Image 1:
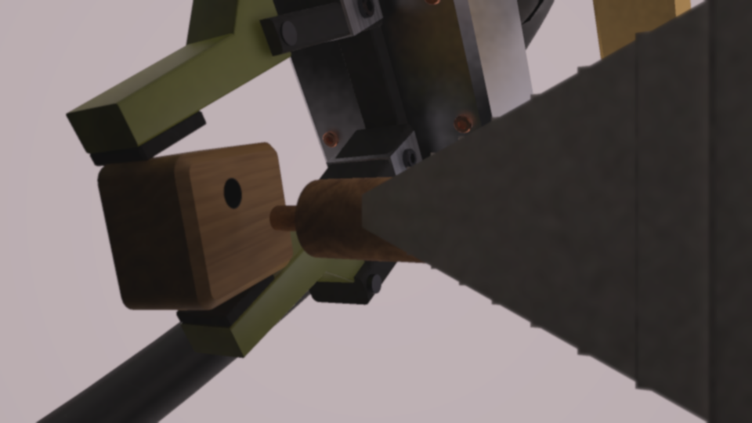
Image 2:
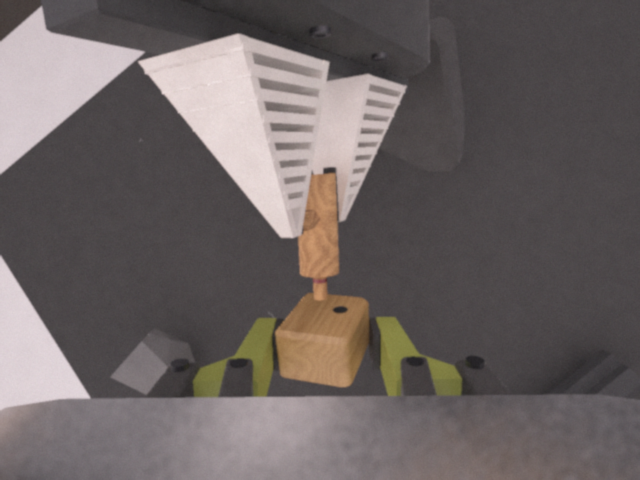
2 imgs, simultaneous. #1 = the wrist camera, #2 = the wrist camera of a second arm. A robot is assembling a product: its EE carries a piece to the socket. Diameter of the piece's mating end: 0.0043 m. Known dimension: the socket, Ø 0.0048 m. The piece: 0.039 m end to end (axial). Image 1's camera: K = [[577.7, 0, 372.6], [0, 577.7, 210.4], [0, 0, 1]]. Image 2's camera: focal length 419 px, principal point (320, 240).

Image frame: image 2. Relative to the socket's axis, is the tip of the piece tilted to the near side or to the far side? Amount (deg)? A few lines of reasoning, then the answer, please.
Tip at (320, 298)
30 mm back along its center line: (316, 203)
If it were straight, that would be at (313, 206)
The difference has a component of 4.3 px to the far side
At about 0.82 px/mm, that's 4.3 / 0.82 = 5.2 mm
Its tail end leans asin(5.2 / 30) = 10° that way, so its tip points to the near side
Answer: 10° to the near side
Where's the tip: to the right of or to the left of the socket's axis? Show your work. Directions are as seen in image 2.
Tip at (320, 298), socket at (340, 309)
Gap along the axis ≈ 5.3 mm
Pushed straight in, it lands at (321, 313)
Its miss has a component of 18.6 px left
Scale that way ≈ 3.1 px/mm
Offset = 18.6 / 3.1 = 6.0 mm
Answer: left
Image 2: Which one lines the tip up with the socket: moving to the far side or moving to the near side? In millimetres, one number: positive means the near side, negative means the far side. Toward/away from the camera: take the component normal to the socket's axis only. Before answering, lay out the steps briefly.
Image 2: tip at (320, 298), socket at (340, 309)
Image 1: tip at (277, 218), socket at (233, 193)
Let g be the gap along the axis, d the offset away from image 2's camera, and s the offset to the right in image 2
s ≈ -6.0 mm
In image 2 it looks 3.9 mm out along the axis: 0.88 g + 0.48 d + 0.01 s = 3.9
In image 1 it looks 6.7 mm out along the axis: 0.82 g - 0.51 d - 0.25 s = 6.7
Solving: g = 5.4 mm, d = -1.6 mm
Answer: -1.6
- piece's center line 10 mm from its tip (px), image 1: (327, 218)
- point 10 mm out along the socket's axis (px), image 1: (287, 188)
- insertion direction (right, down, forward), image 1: [-0.93, 0.07, 0.36]
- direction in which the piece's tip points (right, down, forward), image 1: [-0.86, 0.00, 0.51]
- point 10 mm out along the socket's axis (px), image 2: (338, 281)
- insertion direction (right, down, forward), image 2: [0.07, 0.94, 0.32]
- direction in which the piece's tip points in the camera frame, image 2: [0.04, 0.99, 0.15]
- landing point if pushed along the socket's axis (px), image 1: (250, 220)
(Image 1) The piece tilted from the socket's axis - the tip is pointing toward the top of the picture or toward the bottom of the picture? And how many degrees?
3° up
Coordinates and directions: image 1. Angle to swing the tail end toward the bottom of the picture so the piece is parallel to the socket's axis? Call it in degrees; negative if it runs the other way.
-3
